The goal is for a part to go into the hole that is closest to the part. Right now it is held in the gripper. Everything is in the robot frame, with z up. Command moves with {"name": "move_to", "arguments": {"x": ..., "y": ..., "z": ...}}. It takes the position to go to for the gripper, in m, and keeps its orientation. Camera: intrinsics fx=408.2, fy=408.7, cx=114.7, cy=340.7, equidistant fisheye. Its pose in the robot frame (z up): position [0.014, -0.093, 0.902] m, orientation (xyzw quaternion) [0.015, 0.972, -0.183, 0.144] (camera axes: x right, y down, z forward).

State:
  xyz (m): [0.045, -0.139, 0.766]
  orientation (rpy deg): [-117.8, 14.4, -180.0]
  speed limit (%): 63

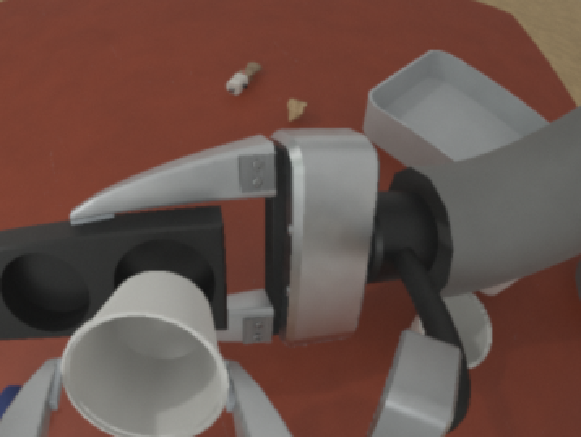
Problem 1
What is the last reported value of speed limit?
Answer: 63%
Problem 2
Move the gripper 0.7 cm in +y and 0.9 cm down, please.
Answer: {"name": "move_to", "arguments": {"x": 0.045, "y": -0.132, "z": 0.757}}
